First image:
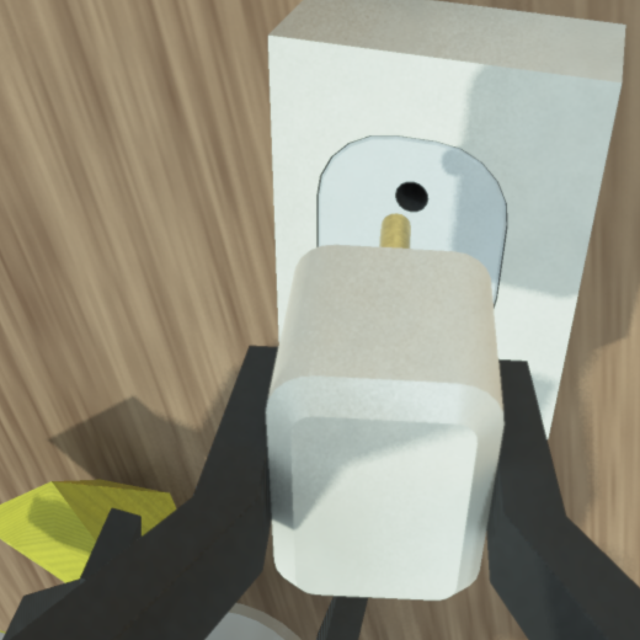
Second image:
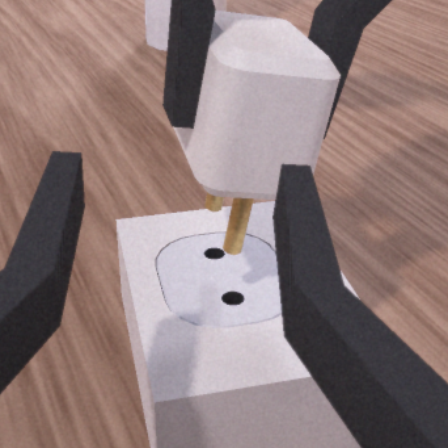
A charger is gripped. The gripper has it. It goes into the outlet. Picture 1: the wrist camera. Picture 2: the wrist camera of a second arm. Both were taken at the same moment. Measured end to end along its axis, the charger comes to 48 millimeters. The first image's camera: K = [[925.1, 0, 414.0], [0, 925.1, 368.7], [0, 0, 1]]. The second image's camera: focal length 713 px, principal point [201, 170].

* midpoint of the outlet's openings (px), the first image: [408, 249]
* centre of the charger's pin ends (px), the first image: [393, 278]
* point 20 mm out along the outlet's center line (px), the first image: [380, 317]
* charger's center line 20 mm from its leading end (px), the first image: [388, 361]
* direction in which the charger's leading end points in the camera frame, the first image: [0.01, -0.64, 0.77]
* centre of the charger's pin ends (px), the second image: [221, 228]
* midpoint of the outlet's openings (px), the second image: [223, 274]
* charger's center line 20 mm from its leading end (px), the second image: [238, 153]
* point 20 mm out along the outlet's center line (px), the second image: [223, 203]
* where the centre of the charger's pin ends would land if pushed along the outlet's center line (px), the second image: [221, 270]
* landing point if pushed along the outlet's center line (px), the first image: [409, 239]
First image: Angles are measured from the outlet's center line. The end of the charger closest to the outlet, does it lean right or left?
It leans left.
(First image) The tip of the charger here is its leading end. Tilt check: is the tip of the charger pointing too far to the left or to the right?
left
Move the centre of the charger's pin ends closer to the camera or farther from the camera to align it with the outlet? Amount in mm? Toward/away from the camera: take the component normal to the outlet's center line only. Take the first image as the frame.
2 mm farther
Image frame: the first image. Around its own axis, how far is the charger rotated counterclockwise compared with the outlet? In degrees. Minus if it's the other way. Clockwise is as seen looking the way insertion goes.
0
